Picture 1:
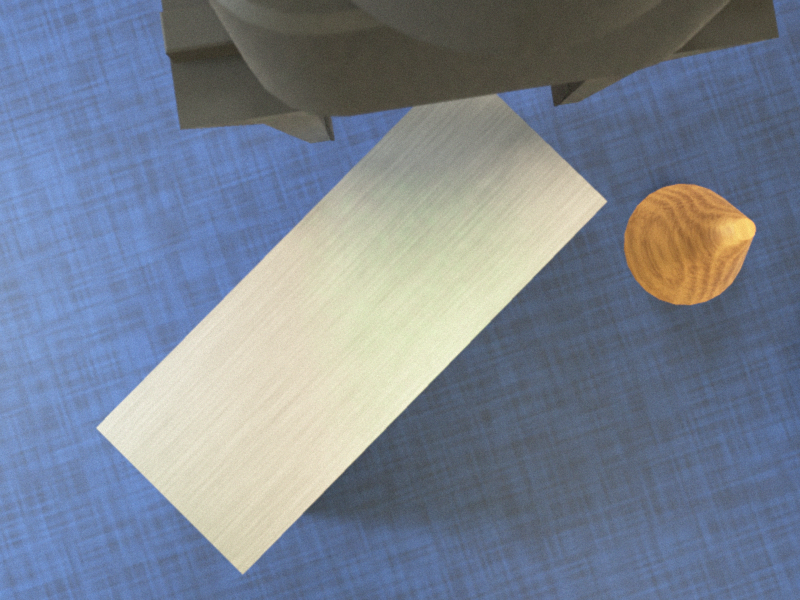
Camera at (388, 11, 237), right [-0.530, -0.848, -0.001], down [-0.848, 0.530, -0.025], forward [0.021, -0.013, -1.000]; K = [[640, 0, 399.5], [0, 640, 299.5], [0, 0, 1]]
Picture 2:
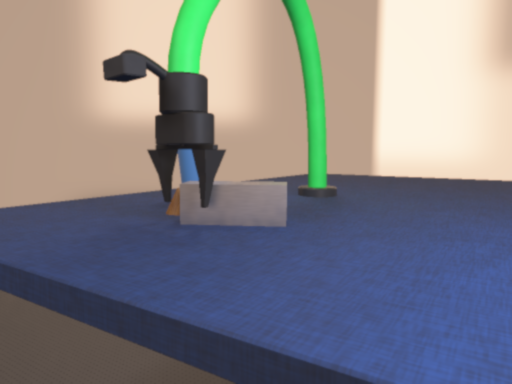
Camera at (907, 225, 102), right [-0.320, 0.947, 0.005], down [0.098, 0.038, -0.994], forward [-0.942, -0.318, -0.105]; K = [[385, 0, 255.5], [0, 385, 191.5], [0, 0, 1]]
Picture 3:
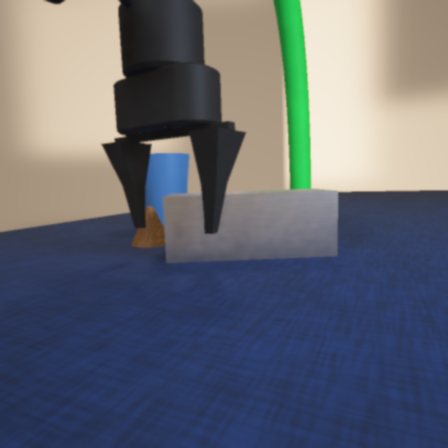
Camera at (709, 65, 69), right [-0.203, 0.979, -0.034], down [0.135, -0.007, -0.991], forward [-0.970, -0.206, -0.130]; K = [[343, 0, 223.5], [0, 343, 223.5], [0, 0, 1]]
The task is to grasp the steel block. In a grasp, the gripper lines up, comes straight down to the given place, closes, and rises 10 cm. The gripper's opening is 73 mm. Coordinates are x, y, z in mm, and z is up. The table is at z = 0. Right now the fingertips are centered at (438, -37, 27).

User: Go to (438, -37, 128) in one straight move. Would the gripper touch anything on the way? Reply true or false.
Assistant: false
